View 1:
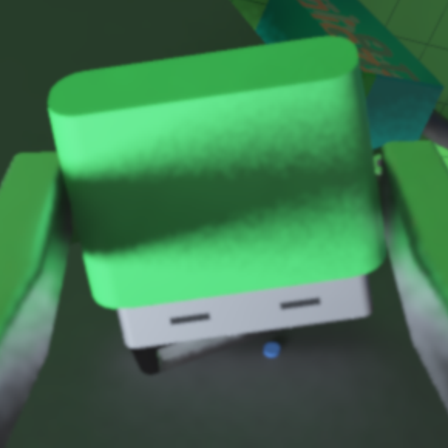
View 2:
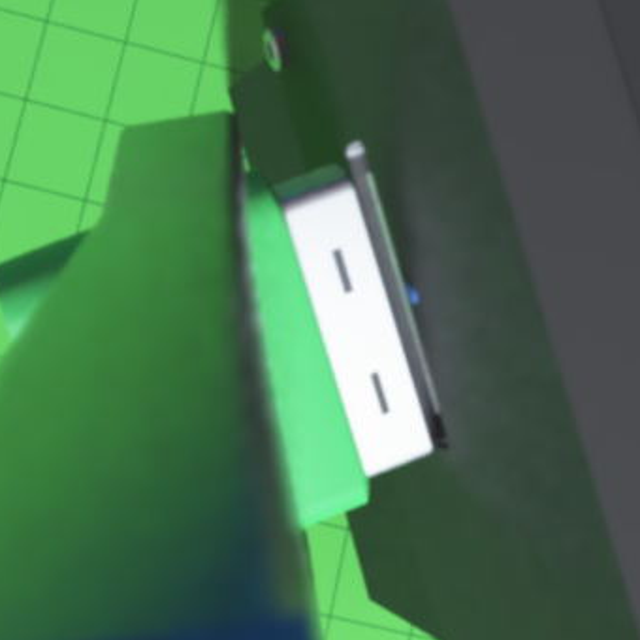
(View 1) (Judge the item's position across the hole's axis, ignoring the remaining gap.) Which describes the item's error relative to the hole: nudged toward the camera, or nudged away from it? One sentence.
It's nudged toward the camera.
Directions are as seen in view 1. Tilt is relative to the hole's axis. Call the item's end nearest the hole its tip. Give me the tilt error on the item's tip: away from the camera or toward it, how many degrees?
Toward the camera, 3°
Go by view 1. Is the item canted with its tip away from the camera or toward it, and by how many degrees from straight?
Tip toward the camera, 3°
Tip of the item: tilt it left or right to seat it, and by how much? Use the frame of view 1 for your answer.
Left by 6°
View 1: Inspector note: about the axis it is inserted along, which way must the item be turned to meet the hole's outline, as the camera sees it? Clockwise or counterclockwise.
counterclockwise
